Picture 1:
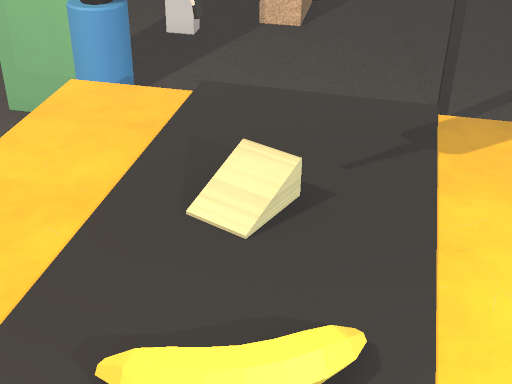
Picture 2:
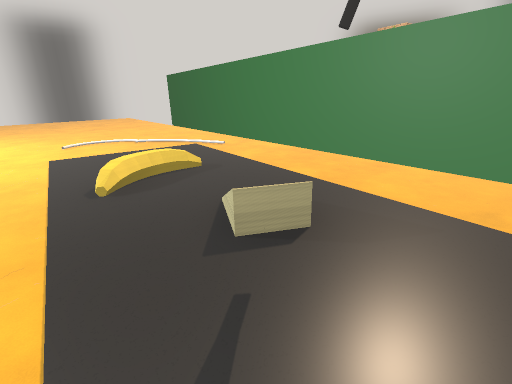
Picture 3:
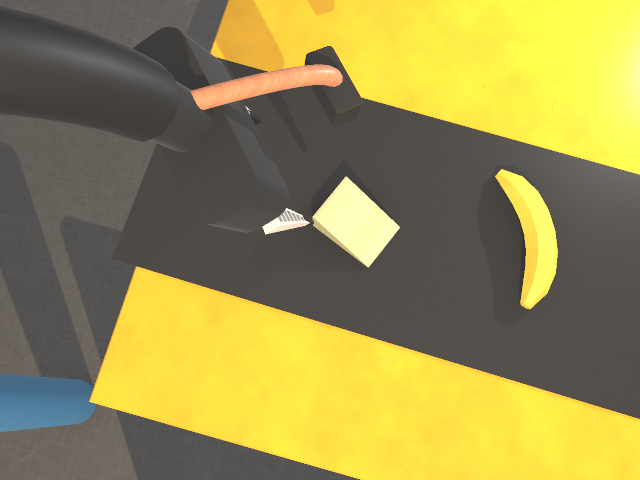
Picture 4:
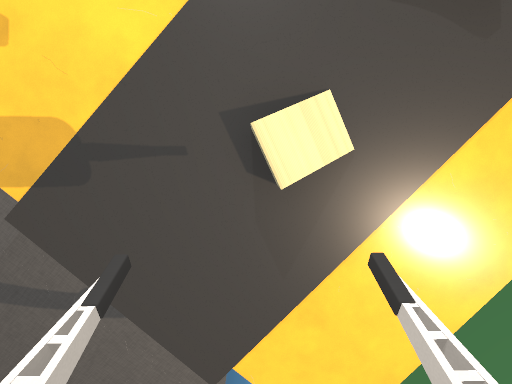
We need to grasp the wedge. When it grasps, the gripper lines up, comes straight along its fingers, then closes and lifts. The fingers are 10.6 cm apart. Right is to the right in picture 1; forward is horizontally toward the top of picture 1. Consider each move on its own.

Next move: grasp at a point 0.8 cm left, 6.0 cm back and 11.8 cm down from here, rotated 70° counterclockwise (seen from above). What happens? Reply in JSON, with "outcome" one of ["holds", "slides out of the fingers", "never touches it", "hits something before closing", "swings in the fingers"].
{"outcome": "slides out of the fingers"}

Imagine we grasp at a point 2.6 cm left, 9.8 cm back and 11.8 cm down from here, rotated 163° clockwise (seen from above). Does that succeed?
No

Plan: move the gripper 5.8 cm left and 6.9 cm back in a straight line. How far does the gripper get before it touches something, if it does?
All the way
